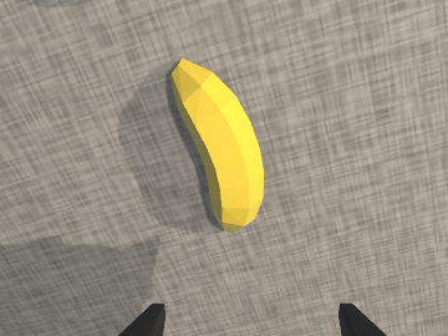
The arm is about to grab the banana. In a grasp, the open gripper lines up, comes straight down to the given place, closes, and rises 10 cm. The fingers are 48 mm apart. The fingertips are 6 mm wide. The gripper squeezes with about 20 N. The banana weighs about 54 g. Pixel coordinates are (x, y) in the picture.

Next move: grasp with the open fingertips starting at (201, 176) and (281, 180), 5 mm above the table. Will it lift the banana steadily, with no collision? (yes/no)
yes
